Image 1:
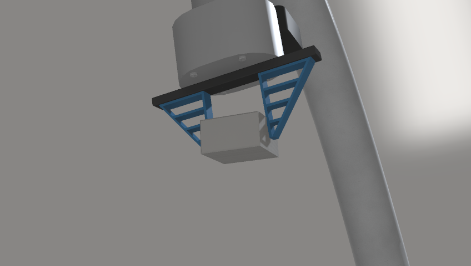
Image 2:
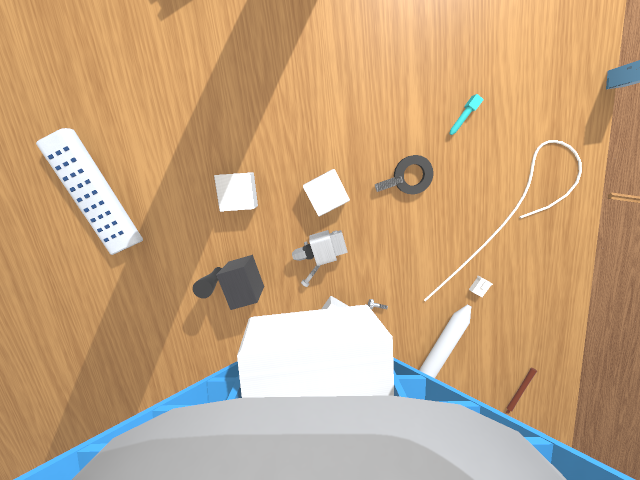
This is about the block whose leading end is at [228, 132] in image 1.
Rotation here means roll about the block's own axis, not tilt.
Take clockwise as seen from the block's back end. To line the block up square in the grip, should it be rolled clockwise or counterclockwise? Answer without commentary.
clockwise

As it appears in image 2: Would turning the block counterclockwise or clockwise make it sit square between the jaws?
clockwise

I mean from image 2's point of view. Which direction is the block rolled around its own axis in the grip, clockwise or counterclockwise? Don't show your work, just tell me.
counterclockwise
